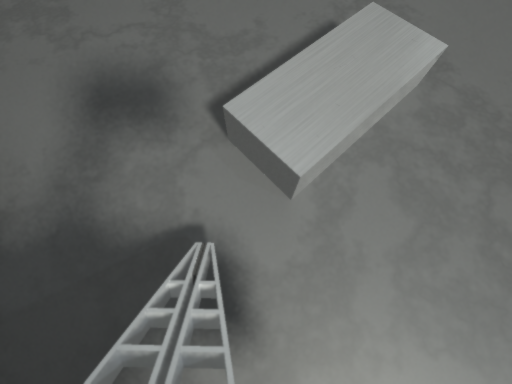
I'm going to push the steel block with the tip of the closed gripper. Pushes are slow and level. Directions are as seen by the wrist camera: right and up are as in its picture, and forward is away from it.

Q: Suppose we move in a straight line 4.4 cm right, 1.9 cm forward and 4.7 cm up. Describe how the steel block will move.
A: It slides along with almost no turn.
